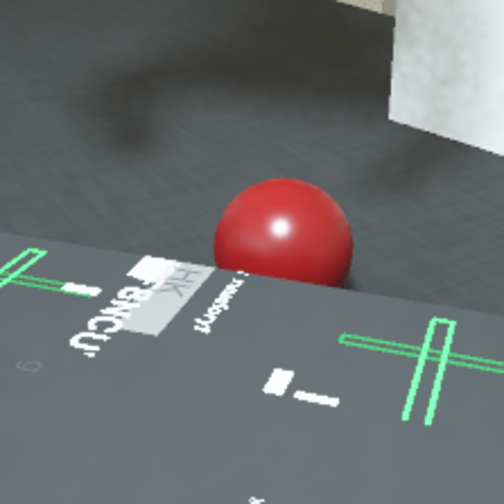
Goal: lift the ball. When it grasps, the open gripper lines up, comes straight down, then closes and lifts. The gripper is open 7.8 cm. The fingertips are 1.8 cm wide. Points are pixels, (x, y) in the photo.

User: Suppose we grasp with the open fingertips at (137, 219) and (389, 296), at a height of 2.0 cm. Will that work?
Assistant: Yes
